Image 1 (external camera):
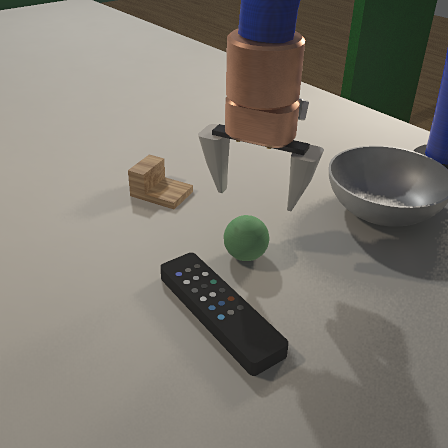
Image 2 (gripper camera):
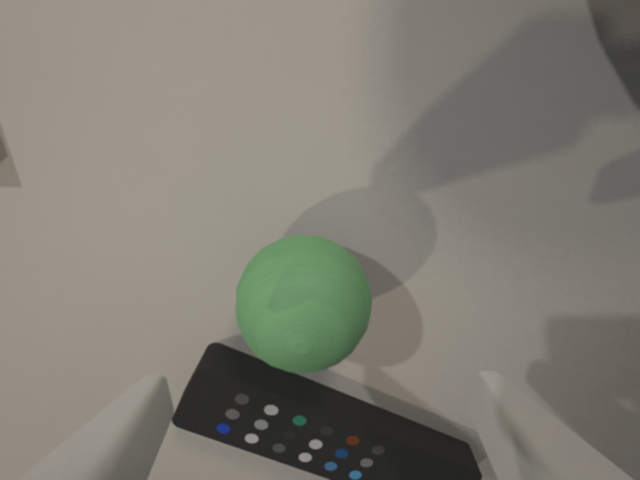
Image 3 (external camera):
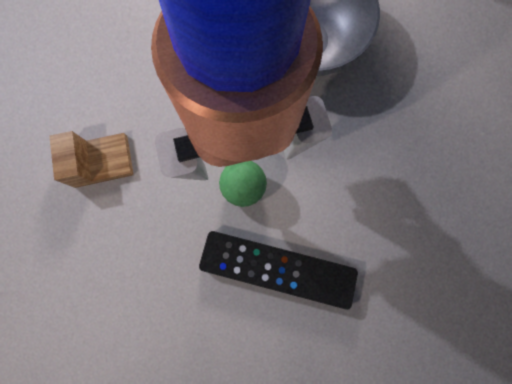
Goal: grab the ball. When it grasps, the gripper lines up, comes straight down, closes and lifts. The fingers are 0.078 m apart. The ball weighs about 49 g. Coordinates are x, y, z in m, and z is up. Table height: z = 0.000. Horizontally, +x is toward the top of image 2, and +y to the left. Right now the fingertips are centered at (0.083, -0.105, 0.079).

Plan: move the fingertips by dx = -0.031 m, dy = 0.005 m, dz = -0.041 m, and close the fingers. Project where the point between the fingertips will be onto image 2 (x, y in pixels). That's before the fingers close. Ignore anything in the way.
(306, 366)

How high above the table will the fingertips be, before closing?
0.037 m

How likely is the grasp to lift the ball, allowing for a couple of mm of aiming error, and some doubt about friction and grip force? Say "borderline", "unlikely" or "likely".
unlikely

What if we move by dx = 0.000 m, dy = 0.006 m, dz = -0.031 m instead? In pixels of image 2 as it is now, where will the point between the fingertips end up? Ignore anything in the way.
(303, 318)

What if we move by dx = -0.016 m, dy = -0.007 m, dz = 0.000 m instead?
(346, 434)

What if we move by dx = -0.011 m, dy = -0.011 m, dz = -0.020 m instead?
(353, 366)

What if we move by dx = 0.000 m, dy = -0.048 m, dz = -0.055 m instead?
(439, 281)
